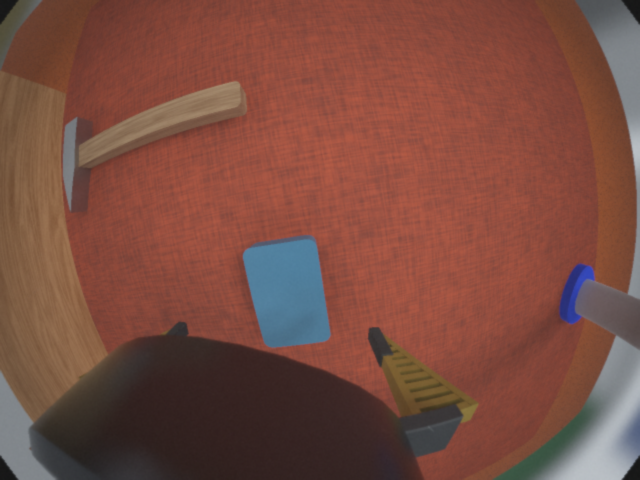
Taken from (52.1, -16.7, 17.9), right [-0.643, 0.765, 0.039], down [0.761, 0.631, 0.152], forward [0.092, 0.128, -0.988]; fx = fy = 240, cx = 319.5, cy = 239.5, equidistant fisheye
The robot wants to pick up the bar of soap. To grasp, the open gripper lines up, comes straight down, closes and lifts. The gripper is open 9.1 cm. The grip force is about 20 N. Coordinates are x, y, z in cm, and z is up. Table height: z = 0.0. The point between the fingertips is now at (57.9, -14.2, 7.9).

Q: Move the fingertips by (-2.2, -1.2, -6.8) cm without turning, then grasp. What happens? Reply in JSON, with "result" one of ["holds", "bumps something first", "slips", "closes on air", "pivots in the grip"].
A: {"result": "holds"}

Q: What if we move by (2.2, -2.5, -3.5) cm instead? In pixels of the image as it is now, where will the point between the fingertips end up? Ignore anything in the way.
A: (230, 304)

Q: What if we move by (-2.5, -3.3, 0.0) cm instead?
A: (245, 252)
